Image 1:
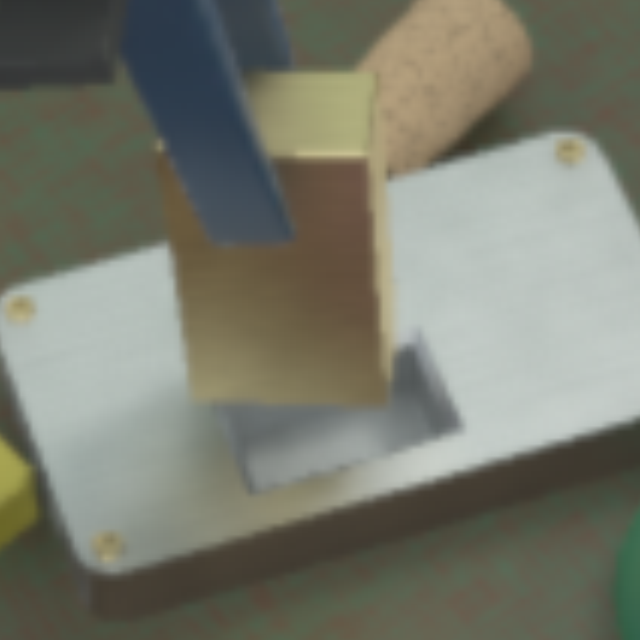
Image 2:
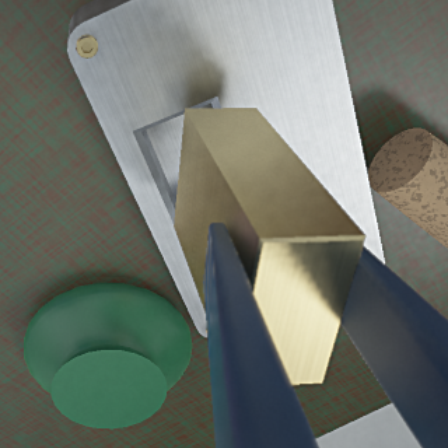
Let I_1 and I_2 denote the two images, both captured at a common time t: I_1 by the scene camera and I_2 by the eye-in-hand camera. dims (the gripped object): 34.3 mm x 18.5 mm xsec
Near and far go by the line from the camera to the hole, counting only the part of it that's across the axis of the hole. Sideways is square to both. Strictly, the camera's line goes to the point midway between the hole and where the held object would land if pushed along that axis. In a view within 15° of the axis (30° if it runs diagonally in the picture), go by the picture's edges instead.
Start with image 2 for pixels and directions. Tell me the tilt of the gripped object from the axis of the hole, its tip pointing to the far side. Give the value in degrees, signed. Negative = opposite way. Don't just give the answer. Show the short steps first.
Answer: Tip at [212, 169]
50 mm back along its center line: [270, 275]
If it were straight, that would be at [250, 286]
The difference has a component of 4.6 px to the near side
At about 3.75 px/mm, that's 4.6 / 3.75 = 1.2 mm
Its tail end leans asin(1.2 / 50) = 1° that way, so its tip points to the far side
Answer: 1
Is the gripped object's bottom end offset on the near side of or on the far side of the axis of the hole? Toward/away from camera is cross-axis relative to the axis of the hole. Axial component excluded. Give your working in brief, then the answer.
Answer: Image 2: tip at [212, 169], hole at [197, 174]
Image 1: tip at [294, 364], hole at [335, 409]
Let g be the gap along the axis, d the offset away from image 2's camera, and s the offset to the right in image 2
s ≈ 4.2 mm
In image 2 it looks -0.1 mm out along the axis: 0.5 g + 0.87 d - 0.02 s = -0.1
In image 1 it looks -6.9 mm across the axis (right is positive): 0.97 d - 0.26 s = -6.9
Solving: g = 10.4 mm, d = -6.0 mm
Answer: Near side
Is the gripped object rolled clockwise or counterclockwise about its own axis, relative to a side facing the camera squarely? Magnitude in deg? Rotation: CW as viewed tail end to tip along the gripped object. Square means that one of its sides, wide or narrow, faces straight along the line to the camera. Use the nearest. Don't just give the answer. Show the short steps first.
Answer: Across its tip, its midline runs from [180, 170] to [243, 168]
Square to the camera, that would run from [183, 185] to [241, 152]
So it's rolled about 32° clockwise
Answer: 32° clockwise
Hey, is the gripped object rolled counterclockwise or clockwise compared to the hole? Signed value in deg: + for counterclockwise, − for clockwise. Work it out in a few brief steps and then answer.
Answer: Across its tip, its midline runs from [180, 170] to [243, 168]
Matched to the hole, that would run from [182, 182] to [242, 156]
So it's rolled about 25° clockwise
Answer: -25
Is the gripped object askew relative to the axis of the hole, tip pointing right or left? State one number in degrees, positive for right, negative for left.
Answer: -5
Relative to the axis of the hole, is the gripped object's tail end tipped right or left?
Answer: Right
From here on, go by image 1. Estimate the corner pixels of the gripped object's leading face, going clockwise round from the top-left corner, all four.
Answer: [206, 323], [393, 330], [384, 407], [194, 399]
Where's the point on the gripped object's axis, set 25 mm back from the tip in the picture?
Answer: [284, 270]
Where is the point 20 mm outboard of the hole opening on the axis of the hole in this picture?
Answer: [333, 343]
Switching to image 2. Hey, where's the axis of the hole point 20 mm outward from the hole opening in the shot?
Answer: [208, 210]
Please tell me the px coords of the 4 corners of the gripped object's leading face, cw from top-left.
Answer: [186, 110], [253, 109], [235, 222], [175, 224]
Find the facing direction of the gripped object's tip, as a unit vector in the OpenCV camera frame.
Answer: [-0.09, -0.55, 0.83]
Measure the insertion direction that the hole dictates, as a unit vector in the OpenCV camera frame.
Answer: [-0.02, -0.60, 0.80]
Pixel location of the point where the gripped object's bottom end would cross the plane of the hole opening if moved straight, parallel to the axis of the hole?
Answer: [206, 151]
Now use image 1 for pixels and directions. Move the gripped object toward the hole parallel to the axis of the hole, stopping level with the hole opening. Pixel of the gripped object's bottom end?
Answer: [296, 399]
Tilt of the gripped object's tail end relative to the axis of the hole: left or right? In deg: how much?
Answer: 3° left
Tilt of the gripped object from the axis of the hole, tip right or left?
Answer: Right
